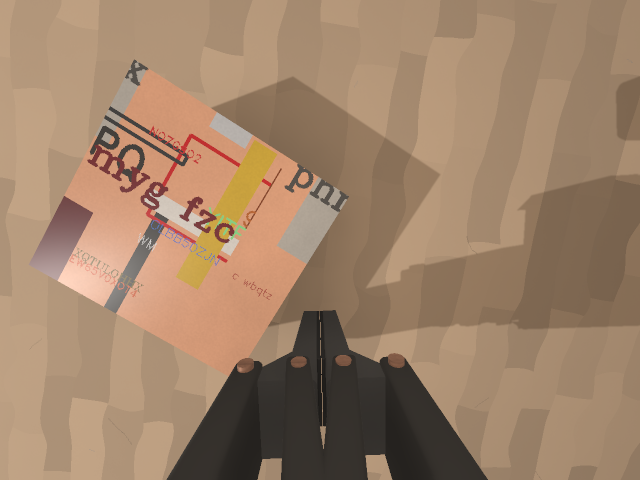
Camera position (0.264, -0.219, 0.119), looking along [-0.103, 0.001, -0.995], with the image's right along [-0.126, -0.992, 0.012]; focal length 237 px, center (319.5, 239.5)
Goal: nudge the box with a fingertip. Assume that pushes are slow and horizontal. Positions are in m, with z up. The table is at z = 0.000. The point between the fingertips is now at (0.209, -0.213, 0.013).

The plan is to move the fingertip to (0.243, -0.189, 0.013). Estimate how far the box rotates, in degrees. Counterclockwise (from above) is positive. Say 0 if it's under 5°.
0

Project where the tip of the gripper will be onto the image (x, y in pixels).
(257, 270)
